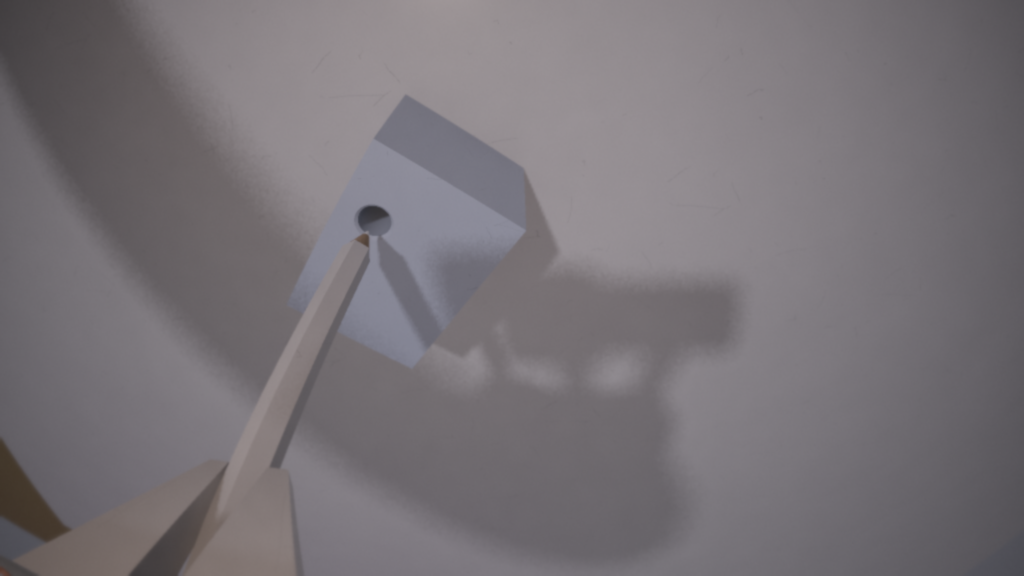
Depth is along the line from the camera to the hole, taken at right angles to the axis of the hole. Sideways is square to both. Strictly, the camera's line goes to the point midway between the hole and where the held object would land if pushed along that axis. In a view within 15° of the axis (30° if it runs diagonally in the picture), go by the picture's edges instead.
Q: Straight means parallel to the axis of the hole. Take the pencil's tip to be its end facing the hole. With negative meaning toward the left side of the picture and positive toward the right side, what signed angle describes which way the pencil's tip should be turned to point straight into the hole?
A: -2°
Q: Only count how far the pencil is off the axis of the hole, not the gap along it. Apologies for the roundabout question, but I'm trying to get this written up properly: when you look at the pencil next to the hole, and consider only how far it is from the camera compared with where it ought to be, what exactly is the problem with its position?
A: It's too far from the camera
